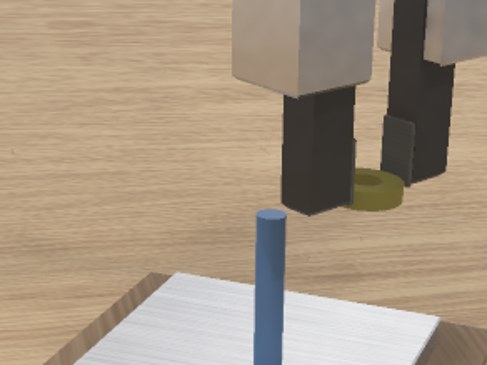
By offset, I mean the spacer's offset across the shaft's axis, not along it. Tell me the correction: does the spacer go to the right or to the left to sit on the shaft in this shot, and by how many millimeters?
To the left, 22.3 millimeters
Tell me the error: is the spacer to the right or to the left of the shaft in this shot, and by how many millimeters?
To the right, 22.3 millimeters
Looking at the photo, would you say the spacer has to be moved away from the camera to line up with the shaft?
No
